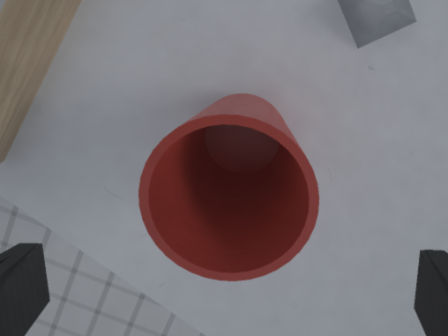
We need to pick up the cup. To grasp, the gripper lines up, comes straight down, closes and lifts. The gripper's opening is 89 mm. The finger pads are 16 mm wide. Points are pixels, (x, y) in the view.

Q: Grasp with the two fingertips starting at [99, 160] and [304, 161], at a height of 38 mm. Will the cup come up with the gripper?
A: No.
